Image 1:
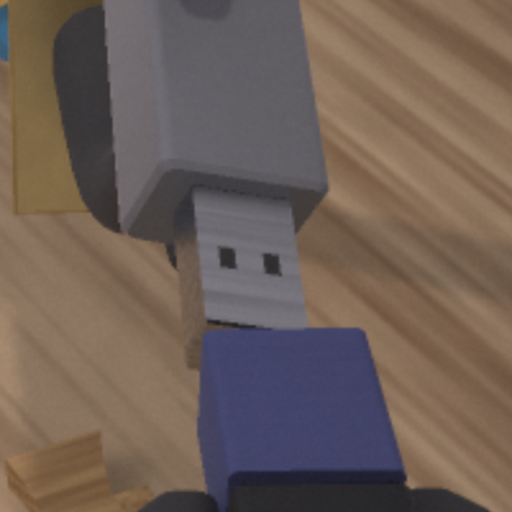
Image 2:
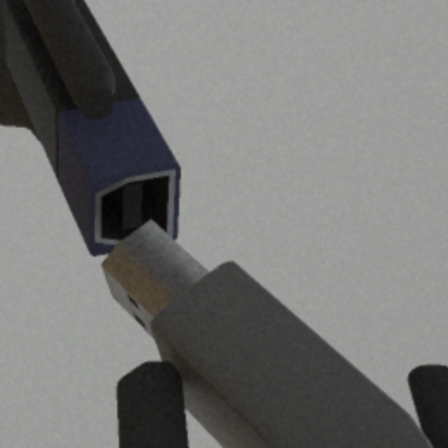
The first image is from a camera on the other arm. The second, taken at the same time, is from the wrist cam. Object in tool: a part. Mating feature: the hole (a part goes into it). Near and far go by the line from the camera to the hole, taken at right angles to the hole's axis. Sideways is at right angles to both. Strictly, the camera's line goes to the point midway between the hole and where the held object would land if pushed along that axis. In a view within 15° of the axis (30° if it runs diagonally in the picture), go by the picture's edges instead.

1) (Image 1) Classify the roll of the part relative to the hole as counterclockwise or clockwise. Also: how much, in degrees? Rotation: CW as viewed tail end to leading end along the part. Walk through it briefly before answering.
Across its leading end, its midline runs from [188, 345] to [290, 360]
Matched to the hole, that would run from [185, 352] to [294, 352]
So it's rolled about 16° counterclockwise
Final answer: counterclockwise, 16°
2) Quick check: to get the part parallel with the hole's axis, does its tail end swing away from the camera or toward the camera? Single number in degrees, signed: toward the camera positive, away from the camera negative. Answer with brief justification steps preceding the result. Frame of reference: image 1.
Leading end at [239, 352]
30 mm back along its center line: [203, 33]
If it were straight, that would be at [190, 111]
The difference has a component of 83.6 px toward the camera
At about 9.43 px/mm, that's 83.6 / 9.43 = 8.9 mm
Its tail end leans asin(8.9 / 30) = 17° that way, so its leading end points away from the camera
Final answer: -17
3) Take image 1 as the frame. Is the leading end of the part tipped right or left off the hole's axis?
left
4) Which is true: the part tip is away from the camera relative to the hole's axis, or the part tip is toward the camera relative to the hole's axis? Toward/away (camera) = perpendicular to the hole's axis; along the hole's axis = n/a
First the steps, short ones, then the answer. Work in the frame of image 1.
Image 1: leading end at [239, 352], hole at [279, 385]
Image 2: leading end at [131, 260], hole at [134, 211]
Let g be the gap along the axis, d the offset away from image 1's camera, and s the offset to the right in image 1
s ≈ -2.4 mm
In image 1 it looks 2.8 mm out along the axis: 0.71 g - 0.7 d - 0.01 s = 2.8
In image 2 it looks -2.8 mm across the axis (right is positive): -0.83 d + 0.55 s = -2.8
Solving: g = 5.7 mm, d = 1.8 mm
Final answer: away
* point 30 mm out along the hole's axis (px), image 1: [222, 129]
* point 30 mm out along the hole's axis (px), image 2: [237, 415]
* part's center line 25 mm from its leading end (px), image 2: [287, 410]
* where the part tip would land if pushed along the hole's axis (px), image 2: [115, 227]
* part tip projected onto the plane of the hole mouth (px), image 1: [250, 408]
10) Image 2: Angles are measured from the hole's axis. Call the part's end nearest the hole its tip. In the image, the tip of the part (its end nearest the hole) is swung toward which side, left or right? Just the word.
left
